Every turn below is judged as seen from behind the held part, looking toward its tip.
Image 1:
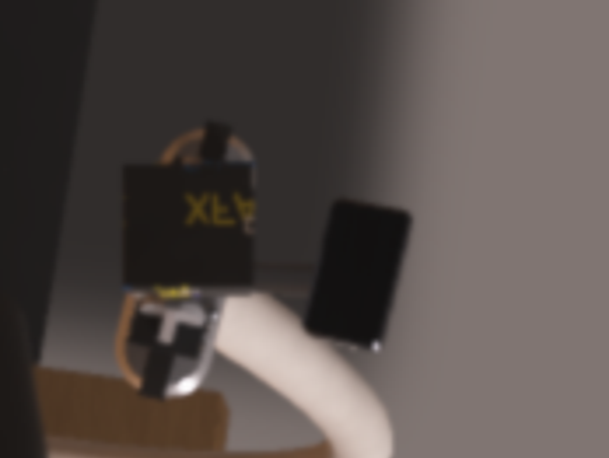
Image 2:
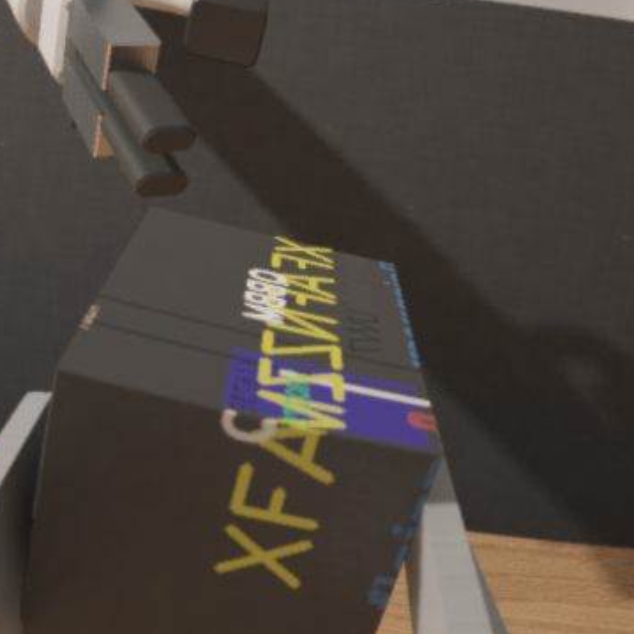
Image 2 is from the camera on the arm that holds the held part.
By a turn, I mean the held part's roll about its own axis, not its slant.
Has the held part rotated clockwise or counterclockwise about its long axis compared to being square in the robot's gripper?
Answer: clockwise
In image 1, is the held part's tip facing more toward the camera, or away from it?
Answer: toward
